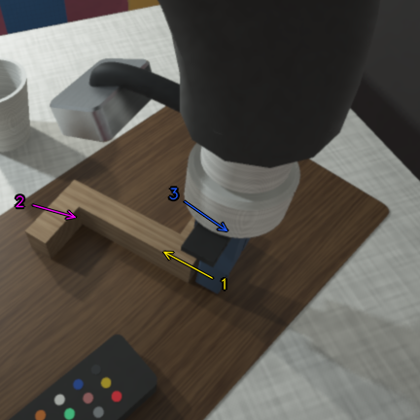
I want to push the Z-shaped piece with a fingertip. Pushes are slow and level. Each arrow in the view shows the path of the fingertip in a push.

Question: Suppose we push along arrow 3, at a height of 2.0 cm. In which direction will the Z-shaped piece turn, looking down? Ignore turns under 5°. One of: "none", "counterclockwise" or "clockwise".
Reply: clockwise
